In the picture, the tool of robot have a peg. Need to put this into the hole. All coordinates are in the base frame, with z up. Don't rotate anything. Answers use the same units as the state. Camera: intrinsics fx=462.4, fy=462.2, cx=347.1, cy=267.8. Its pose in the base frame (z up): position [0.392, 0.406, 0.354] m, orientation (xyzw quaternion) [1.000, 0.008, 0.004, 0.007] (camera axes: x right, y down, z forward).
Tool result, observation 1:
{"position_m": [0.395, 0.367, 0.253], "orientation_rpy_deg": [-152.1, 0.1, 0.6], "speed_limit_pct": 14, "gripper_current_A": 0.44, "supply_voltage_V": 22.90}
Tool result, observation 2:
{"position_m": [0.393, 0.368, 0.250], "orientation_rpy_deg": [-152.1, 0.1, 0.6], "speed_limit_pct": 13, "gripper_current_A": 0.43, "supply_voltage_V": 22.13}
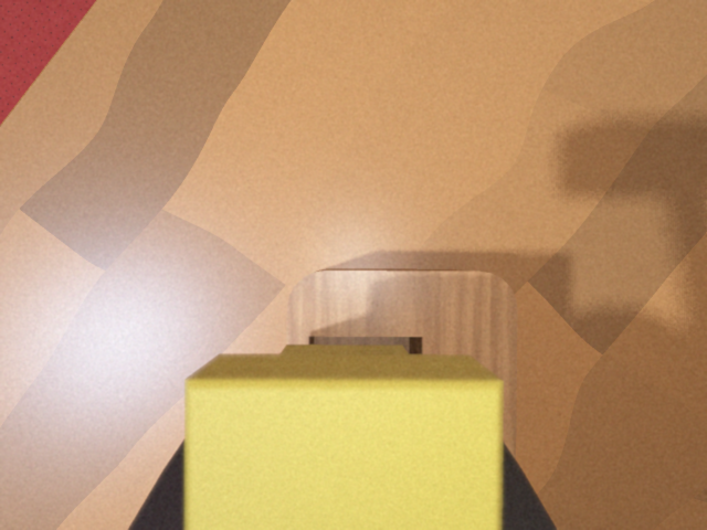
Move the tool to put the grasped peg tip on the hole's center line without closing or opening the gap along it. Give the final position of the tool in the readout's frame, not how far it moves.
[0.400, 0.367, 0.250]
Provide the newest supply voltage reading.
22.13 V
